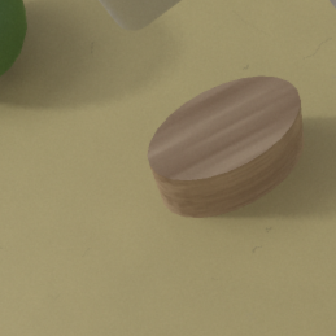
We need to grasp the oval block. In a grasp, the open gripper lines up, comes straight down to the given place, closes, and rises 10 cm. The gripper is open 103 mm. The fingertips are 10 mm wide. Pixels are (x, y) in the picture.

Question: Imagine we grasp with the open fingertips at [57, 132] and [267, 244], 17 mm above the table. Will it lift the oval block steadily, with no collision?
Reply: No
